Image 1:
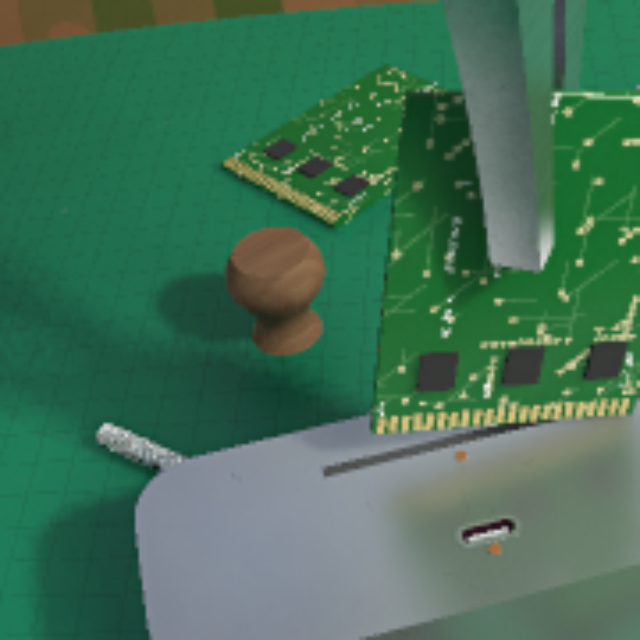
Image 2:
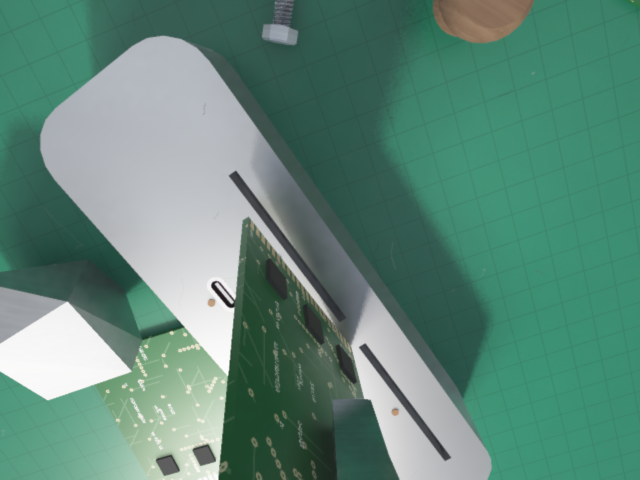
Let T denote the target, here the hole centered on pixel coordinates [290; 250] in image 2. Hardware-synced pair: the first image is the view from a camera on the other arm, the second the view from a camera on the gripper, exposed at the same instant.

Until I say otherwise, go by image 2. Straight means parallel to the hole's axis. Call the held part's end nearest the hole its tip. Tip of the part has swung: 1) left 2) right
1

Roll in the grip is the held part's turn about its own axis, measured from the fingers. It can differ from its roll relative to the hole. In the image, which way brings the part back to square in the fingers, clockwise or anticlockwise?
clockwise

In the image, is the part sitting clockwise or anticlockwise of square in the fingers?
anticlockwise

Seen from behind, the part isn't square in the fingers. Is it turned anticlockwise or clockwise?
anticlockwise

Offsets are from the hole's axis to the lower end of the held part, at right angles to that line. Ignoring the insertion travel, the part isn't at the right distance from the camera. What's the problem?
It's too far from the camera.

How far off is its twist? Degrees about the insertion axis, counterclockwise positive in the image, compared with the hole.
-2

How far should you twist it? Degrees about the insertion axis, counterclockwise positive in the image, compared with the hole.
+2

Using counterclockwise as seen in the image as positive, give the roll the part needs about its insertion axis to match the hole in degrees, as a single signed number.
2

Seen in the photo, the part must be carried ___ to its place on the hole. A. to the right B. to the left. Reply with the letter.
B

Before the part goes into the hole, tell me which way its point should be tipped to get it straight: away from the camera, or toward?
Away
